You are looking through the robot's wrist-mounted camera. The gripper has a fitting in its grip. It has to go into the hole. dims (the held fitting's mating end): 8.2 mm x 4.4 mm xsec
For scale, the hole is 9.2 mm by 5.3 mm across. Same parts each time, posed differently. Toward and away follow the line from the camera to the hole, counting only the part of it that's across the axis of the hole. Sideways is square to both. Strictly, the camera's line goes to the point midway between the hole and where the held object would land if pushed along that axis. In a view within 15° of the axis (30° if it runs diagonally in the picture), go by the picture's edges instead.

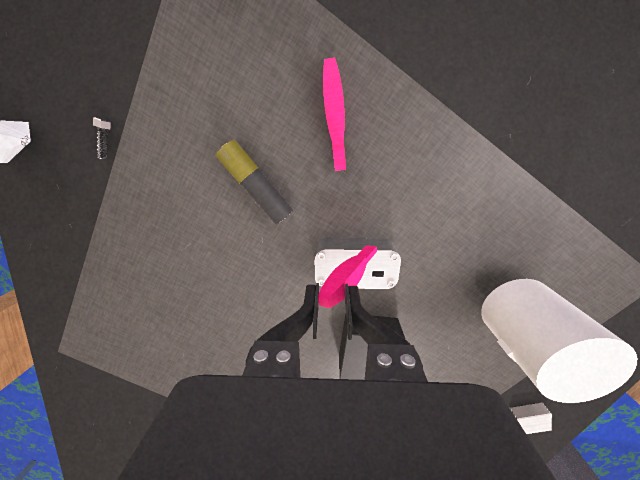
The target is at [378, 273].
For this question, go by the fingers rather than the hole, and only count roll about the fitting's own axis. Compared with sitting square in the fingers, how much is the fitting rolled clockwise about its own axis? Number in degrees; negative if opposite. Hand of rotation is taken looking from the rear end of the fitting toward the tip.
-11
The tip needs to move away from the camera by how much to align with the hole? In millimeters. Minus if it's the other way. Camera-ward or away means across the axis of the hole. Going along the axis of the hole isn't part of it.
24.3
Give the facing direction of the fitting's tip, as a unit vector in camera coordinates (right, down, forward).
[0.53, -0.40, 0.74]

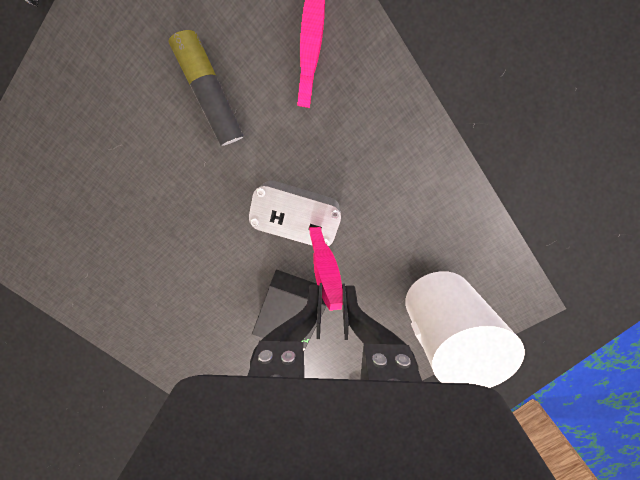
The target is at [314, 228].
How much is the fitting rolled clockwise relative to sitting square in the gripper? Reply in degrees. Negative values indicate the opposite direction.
5
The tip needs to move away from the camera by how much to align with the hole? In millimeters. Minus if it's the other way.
0.1
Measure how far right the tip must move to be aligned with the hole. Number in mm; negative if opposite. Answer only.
0.0
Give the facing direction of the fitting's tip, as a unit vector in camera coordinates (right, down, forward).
[-0.18, -0.64, 0.74]
